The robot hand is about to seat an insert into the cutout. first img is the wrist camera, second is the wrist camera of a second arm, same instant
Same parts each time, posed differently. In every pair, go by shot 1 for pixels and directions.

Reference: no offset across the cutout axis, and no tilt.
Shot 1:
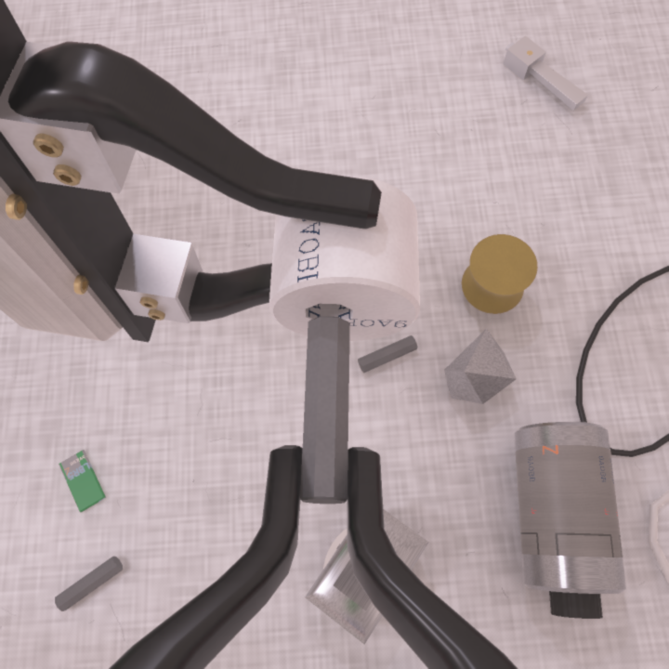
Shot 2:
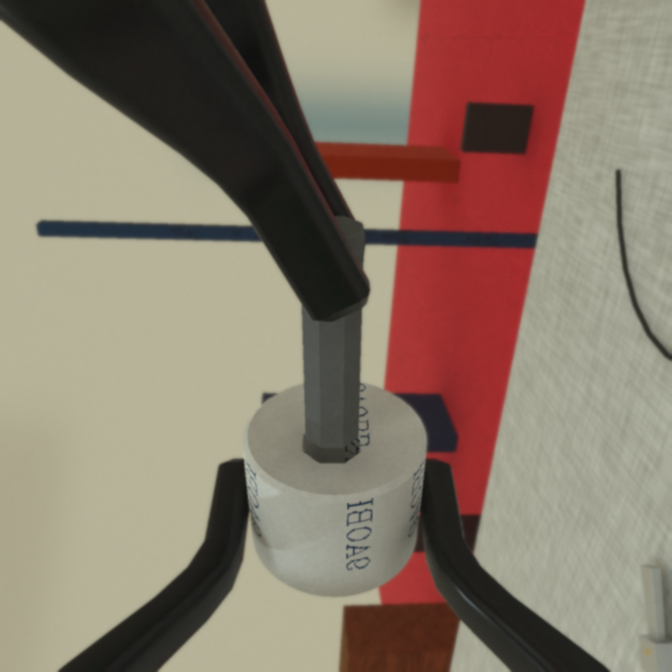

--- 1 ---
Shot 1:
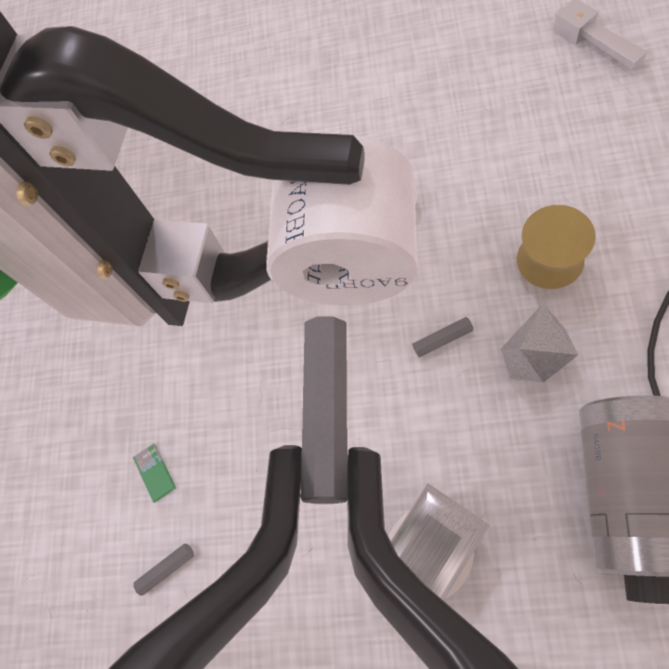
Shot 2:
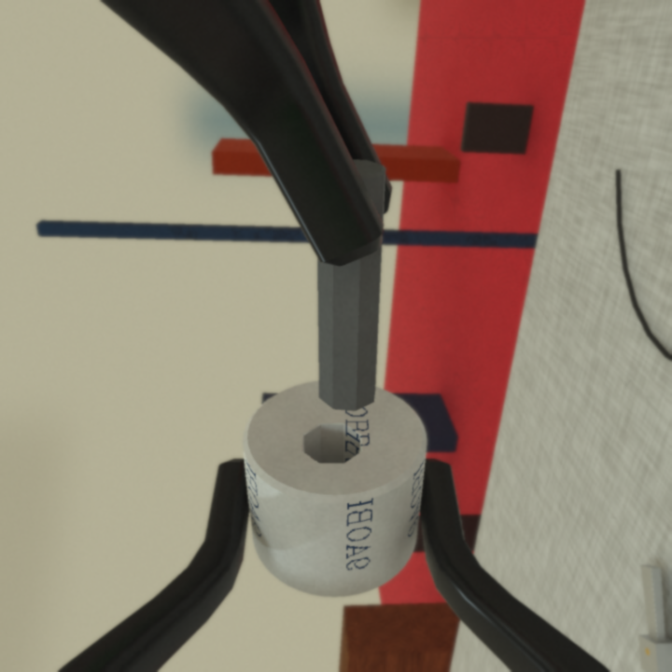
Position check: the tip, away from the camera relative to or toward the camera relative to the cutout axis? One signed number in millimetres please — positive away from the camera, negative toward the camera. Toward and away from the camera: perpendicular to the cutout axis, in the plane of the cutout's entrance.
+2.5
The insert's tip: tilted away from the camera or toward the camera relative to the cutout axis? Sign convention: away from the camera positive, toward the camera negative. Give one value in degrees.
+0.1
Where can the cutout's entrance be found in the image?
(326, 275)
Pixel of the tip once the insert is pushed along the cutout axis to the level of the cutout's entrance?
(327, 280)
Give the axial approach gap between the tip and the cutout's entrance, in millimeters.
10.4 mm
